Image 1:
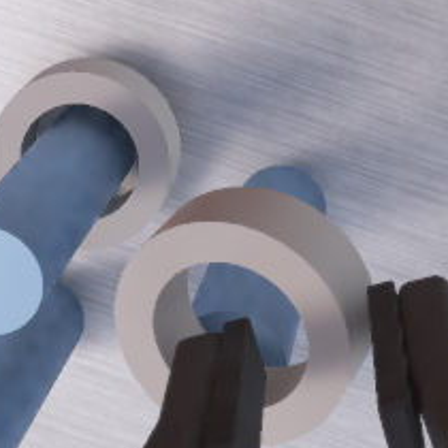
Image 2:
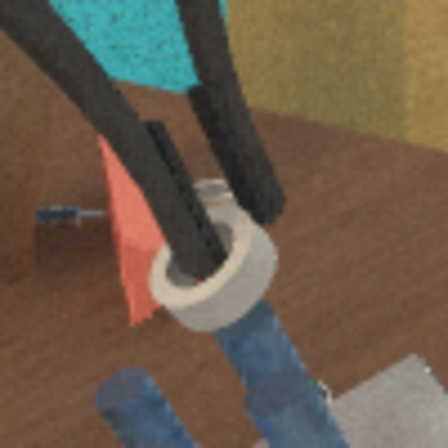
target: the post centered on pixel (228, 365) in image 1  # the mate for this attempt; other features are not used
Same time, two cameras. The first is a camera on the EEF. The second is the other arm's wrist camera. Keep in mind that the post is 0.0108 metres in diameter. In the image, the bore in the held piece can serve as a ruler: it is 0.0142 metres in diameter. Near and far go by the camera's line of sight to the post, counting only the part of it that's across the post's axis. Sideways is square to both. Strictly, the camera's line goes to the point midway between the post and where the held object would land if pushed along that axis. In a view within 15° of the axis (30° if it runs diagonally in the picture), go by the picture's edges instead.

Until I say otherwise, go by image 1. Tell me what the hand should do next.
Swing the held piece's back end 11.2° right and 10.5° closer to the camera, pivoting on its leading end. Shift the held piece 8.8 mm farther from the camera. Then push it straight on.
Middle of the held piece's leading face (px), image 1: (261, 296)
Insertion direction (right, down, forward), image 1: [0.16, -0.35, 0.92]
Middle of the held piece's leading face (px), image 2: (225, 281)
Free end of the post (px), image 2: (241, 319)
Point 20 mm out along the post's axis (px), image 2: (186, 226)
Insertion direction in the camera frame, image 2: [0.40, 0.73, 0.55]
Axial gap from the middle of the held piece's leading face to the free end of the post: 3.2 mm
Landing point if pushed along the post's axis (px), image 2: (233, 294)
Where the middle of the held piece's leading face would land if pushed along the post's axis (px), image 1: (265, 284)
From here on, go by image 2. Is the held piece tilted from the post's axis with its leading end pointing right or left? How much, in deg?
Right, 11.4°
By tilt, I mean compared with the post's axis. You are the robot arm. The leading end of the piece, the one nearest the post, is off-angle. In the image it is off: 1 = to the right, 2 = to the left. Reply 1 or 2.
1
